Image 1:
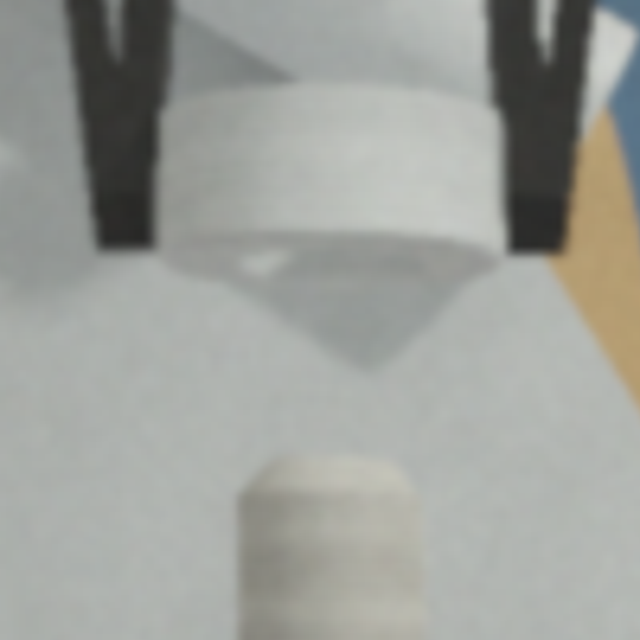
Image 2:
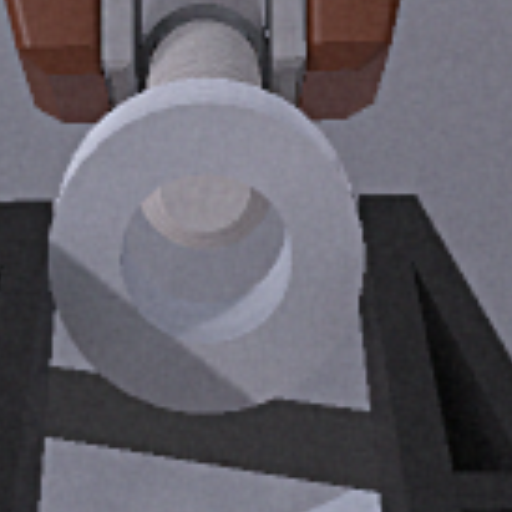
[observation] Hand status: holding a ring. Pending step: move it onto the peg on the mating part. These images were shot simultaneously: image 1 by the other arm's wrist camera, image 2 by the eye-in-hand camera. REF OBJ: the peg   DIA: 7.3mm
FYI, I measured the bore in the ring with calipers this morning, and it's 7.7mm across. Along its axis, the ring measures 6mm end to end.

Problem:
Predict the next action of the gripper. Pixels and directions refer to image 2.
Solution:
It's lined up and straight, so slide it straight on.
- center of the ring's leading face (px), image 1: [330, 265]
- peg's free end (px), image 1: [330, 461]
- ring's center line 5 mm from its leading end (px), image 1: [329, 141]
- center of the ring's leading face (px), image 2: [205, 223]
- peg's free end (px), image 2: [205, 187]
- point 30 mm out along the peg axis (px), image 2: [207, 395]
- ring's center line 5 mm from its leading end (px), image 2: [206, 253]
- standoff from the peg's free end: 7.4 mm
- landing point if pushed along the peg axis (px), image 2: [205, 184]
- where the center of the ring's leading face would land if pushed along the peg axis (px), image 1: [330, 461]
